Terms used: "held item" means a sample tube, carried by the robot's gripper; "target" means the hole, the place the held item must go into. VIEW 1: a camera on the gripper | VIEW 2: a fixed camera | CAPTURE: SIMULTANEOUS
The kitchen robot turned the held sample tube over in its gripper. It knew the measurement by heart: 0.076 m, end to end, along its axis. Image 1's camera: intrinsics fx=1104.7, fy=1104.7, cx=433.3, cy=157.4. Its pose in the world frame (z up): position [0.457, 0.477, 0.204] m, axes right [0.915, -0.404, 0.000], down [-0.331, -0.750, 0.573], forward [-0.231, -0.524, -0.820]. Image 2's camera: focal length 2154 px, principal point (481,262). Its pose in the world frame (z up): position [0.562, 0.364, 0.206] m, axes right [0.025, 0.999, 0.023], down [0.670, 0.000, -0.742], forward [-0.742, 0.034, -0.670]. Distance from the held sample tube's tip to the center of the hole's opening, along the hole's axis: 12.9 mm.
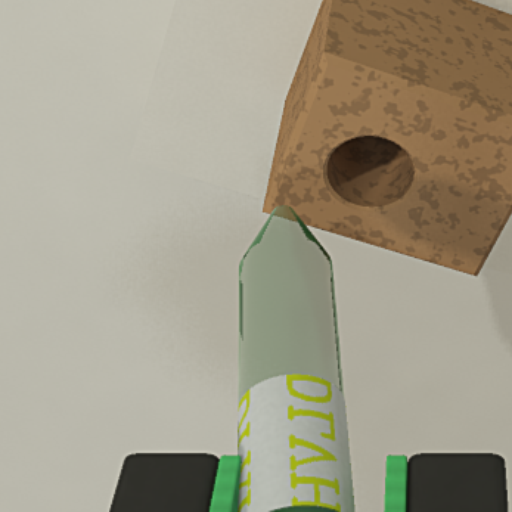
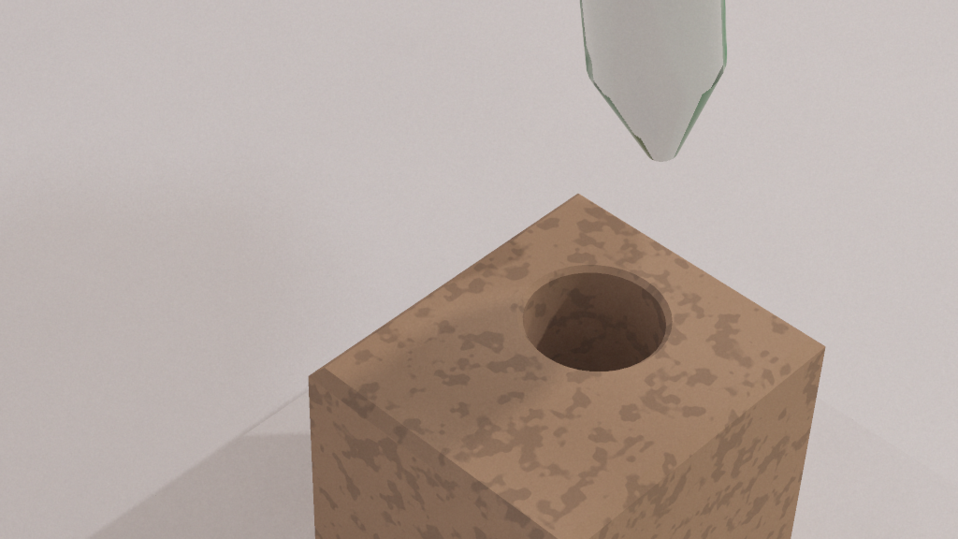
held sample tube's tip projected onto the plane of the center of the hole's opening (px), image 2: (652,244)
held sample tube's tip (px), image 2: (662,149)
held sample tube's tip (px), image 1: (283,213)
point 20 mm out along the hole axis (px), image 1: (364,251)

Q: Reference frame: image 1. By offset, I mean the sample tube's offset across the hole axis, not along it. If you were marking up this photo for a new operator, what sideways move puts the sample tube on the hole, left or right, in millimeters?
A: Right, 13 mm
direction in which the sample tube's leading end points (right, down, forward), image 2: [0.11, 0.68, 0.73]
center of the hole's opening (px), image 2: (594,316)
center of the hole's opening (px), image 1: (370,174)
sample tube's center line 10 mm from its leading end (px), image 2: (657,77)
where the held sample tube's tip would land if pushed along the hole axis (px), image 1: (292,165)

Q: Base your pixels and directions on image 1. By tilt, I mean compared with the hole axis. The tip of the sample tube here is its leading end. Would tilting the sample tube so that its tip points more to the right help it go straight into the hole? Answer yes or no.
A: yes

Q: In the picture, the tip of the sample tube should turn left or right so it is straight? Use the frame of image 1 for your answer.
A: right

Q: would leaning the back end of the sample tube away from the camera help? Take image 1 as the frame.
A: no

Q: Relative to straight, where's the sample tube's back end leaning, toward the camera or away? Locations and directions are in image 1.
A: It's leaning away from the camera.
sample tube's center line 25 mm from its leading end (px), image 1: (288,335)

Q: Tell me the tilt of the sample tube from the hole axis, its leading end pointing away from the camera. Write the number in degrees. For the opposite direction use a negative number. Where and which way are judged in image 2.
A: 6

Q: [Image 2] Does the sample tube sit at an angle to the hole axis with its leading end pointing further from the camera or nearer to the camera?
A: further
